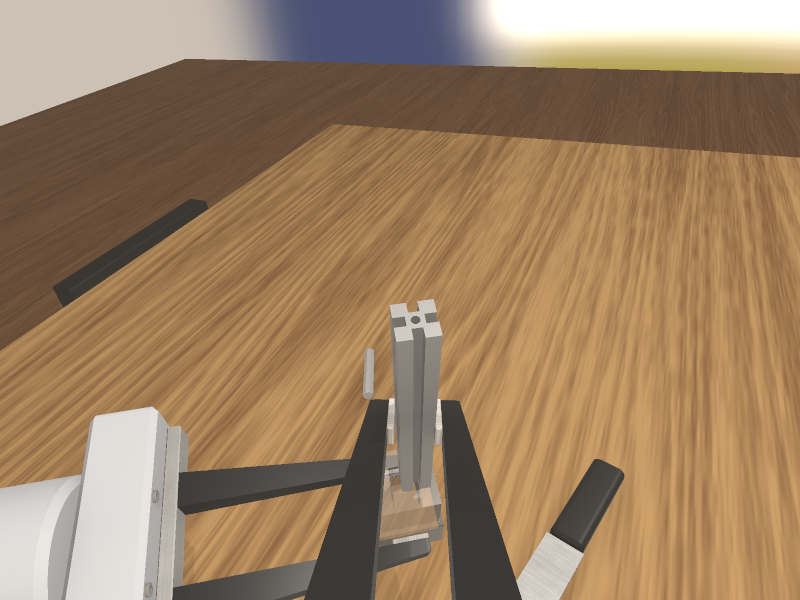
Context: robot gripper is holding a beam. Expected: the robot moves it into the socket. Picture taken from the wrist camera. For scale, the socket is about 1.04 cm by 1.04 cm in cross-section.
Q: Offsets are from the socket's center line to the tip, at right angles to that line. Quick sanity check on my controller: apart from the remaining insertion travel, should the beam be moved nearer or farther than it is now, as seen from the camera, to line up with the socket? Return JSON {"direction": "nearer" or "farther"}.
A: {"direction": "farther"}
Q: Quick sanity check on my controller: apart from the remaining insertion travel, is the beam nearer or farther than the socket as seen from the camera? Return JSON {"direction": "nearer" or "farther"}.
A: {"direction": "nearer"}
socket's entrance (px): (403, 478)
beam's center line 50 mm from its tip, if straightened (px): (414, 411)
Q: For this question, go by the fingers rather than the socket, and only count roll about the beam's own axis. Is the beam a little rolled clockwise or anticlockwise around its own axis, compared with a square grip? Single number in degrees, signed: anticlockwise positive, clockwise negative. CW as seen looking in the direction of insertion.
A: 10
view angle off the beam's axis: 20 deg
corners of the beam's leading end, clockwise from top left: (397, 464), (425, 459), (430, 487), (402, 491)
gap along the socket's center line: 14.6 mm
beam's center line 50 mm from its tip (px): (414, 411)
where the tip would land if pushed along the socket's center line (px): (413, 489)
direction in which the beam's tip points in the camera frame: [0.02, 0.61, 0.79]
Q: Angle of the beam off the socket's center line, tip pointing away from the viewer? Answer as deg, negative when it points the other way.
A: 0
